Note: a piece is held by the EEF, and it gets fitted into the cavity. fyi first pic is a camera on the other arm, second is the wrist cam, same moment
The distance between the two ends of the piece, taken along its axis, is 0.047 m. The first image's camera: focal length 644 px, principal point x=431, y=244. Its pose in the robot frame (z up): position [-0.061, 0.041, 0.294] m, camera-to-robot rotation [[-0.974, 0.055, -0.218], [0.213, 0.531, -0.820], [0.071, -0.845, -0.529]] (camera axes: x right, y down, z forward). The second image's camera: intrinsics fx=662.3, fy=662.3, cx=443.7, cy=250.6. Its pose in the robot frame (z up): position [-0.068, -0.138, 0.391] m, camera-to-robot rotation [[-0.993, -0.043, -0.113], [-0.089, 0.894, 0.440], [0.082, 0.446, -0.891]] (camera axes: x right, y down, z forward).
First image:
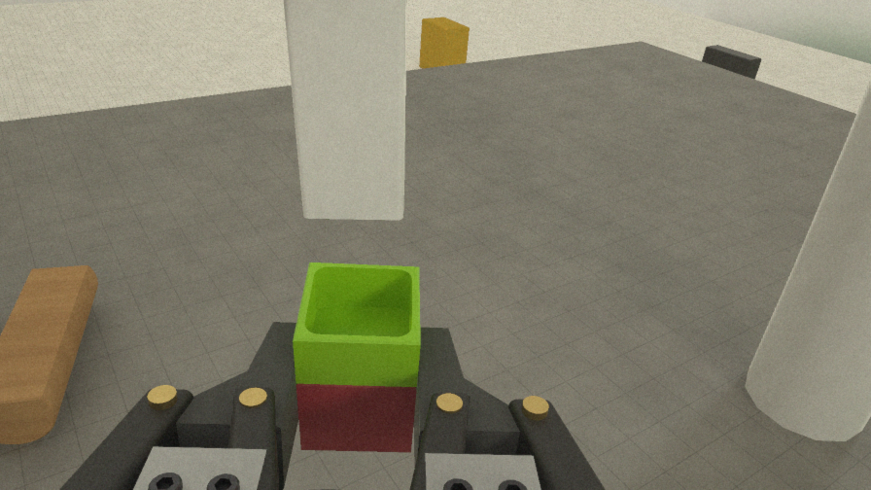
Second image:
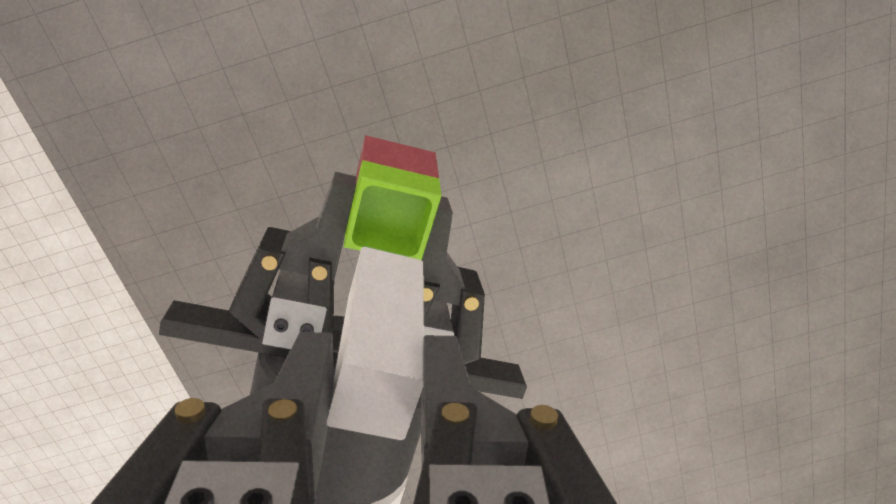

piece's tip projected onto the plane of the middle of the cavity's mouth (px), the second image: x=386, y=230
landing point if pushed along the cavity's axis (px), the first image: x=356, y=309
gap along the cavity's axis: 26.3 mm
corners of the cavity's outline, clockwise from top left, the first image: x=315, y=266, x=411, y=270, x=411, y=337, x=302, y=333
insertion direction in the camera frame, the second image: [-0.06, -0.51, 0.86]
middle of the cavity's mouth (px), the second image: x=391, y=222
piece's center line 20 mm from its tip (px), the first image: x=352, y=80
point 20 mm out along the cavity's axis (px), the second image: x=391, y=258
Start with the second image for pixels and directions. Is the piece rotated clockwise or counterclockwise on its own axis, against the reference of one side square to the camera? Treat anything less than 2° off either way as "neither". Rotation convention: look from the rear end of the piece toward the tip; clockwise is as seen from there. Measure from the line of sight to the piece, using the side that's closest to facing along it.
clockwise
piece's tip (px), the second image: x=385, y=280
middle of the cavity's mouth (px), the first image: x=361, y=299
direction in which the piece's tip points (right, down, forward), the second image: [-0.03, -0.47, 0.88]
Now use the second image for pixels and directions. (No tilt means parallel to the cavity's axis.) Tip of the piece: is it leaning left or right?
Right.
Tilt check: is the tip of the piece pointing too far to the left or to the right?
right
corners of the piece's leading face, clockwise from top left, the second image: x=361, y=246, x=424, y=260, x=407, y=312, x=347, y=298
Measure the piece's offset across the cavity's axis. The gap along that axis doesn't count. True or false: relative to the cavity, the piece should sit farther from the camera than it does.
False
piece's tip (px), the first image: x=356, y=194
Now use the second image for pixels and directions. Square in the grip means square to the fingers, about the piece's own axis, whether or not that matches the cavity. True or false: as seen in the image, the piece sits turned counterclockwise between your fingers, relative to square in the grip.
False
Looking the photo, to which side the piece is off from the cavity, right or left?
Left
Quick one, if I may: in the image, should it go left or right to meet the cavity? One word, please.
right
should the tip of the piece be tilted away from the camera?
no
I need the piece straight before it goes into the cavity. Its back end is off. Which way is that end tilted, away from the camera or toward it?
Toward the camera.
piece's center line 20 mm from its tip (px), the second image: x=381, y=324
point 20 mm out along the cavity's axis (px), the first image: x=361, y=215
